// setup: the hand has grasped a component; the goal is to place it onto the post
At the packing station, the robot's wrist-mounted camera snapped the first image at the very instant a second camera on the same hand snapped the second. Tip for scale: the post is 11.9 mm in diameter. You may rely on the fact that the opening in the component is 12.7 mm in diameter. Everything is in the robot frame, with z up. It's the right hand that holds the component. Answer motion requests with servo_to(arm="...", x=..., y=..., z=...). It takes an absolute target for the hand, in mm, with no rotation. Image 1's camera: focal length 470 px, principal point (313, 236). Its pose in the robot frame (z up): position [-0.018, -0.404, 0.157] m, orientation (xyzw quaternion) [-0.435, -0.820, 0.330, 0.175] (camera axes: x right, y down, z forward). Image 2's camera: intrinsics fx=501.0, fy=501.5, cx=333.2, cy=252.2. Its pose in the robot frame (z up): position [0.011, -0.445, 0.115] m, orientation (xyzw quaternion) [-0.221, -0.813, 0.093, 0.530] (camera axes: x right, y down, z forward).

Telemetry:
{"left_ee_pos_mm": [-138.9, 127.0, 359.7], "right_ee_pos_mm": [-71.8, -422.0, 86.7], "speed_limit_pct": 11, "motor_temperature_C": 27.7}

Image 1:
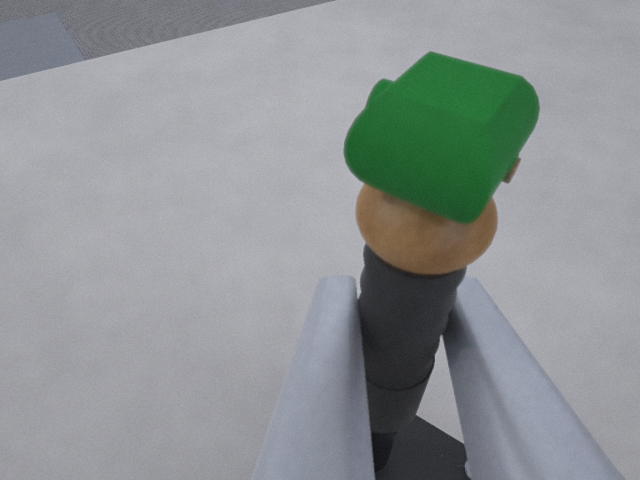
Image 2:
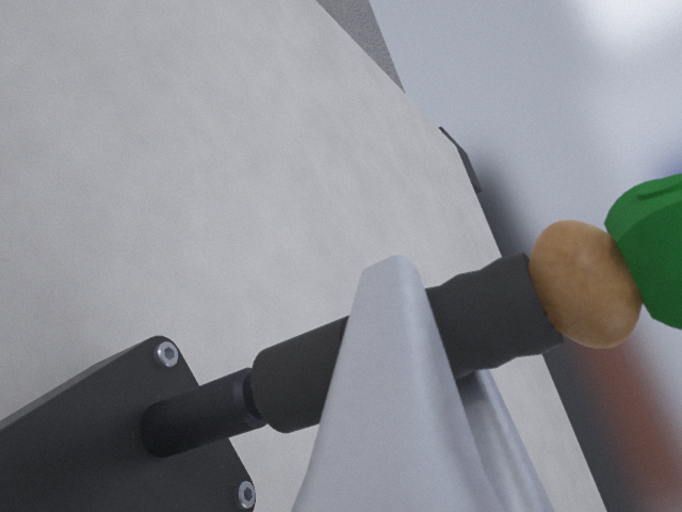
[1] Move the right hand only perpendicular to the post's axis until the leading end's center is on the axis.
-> servo_to(arm="right", x=-71.6, y=-422.3, z=86.7)
